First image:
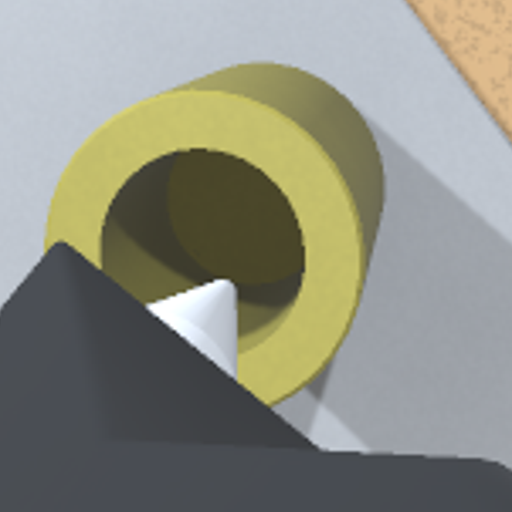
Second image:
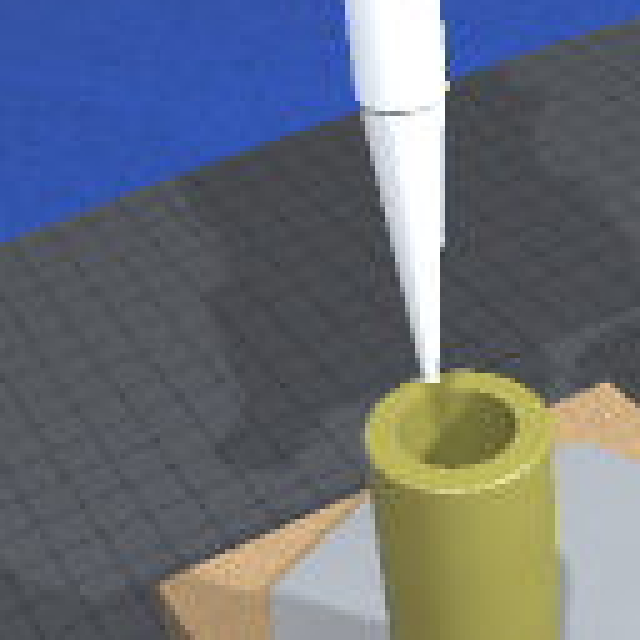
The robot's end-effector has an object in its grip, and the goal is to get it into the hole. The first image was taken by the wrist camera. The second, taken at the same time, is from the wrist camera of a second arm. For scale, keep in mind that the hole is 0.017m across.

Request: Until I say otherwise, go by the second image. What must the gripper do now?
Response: Move the object 3.0 mm to the right. Then guide it straight in.
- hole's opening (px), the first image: (201, 253)
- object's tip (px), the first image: (223, 293)
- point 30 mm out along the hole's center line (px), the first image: (151, 310)
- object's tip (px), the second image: (430, 379)
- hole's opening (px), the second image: (456, 427)
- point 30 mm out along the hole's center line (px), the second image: (440, 245)
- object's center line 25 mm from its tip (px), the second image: (414, 223)
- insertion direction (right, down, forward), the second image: [0.09, 0.76, 0.65]
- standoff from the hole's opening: 7.9 mm
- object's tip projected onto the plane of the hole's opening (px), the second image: (435, 423)
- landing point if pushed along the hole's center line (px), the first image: (232, 279)
